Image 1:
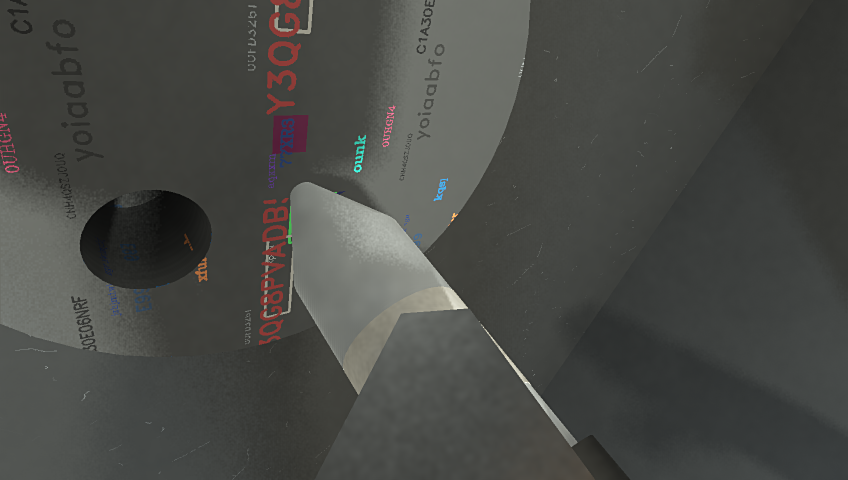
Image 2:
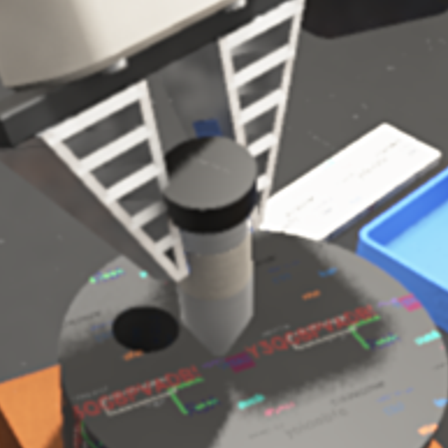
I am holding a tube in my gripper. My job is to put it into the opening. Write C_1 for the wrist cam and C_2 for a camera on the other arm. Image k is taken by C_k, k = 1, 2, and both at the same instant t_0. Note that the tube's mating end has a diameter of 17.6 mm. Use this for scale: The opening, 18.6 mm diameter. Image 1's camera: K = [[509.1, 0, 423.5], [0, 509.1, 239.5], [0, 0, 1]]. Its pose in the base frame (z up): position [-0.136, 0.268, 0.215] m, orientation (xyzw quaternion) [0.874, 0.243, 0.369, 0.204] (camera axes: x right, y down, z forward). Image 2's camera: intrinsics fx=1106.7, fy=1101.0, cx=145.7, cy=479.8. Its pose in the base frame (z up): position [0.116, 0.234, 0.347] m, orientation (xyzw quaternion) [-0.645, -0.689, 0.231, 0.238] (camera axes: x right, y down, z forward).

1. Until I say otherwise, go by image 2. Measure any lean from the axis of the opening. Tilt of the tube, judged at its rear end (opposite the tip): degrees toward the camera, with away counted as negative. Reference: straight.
9°

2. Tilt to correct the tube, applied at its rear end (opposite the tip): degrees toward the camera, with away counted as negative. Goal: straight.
-9°

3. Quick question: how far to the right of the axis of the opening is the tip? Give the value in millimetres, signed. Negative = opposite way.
19.8

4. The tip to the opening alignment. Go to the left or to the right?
left

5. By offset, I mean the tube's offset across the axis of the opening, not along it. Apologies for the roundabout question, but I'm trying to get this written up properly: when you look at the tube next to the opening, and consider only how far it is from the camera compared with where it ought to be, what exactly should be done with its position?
Move it farther from the camera

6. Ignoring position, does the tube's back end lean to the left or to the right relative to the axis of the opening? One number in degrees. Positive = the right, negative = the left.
-7
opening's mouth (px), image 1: [150, 241]
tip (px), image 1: [302, 192]
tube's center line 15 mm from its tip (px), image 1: [347, 255]
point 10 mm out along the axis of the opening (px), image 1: [164, 278]
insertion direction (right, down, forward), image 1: [-0.55, -0.54, 0.64]
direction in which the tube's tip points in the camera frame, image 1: [-0.56, -0.66, 0.50]
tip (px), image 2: [219, 349]
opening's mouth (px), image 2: [145, 328]
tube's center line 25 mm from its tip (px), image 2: [214, 285]
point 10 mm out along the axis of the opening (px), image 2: [146, 301]
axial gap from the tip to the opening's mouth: 7.3 mm
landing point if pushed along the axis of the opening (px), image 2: [216, 369]
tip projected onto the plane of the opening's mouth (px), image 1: [286, 172]

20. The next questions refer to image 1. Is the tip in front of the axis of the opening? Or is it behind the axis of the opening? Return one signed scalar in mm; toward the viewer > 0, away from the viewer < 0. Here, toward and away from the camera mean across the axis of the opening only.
0.4

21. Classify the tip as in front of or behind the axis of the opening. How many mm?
in front, 0.4 mm
